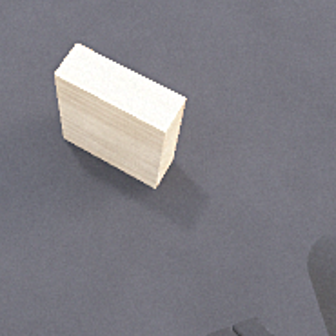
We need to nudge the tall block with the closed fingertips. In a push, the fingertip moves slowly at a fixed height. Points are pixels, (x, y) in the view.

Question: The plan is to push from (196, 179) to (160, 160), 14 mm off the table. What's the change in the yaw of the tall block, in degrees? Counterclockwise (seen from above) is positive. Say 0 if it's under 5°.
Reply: 0

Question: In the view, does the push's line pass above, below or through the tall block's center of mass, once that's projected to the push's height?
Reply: Through it
